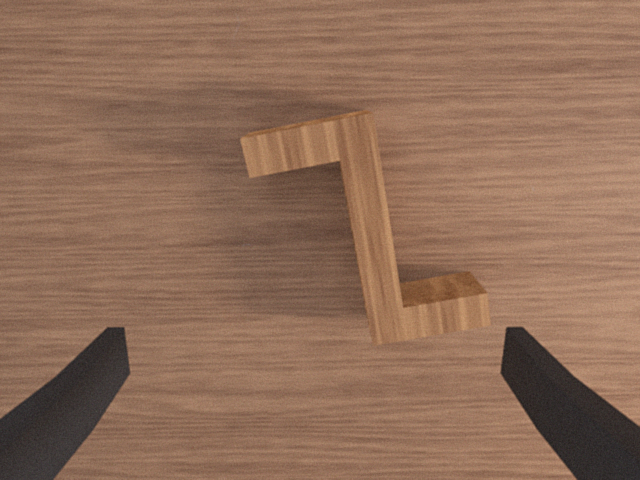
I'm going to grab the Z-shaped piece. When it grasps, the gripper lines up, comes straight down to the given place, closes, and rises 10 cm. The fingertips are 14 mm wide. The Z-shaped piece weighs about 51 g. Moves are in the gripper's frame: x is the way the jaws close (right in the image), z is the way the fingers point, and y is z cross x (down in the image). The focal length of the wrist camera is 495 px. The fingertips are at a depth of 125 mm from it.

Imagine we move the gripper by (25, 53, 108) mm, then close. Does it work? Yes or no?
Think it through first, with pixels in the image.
Open fingertips: (269, 334) and (462, 334)
Their height above the table: 16 mm
Way in: clear.
The fingers overlap it by 12 mm from their tips.
They only catch its edge, so the first finger pushes it aside.
Answer: No

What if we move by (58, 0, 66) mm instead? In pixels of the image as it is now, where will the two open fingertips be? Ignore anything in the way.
(344, 262) and (593, 262)

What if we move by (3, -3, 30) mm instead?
(172, 292) and (480, 292)

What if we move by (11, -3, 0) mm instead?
(168, 339) and (546, 339)

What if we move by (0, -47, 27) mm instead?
(144, 149) and (486, 150)

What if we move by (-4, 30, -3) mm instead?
(123, 458) and (480, 458)

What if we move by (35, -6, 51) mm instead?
(278, 259) and (550, 259)

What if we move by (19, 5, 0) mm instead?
(203, 366) and (573, 366)
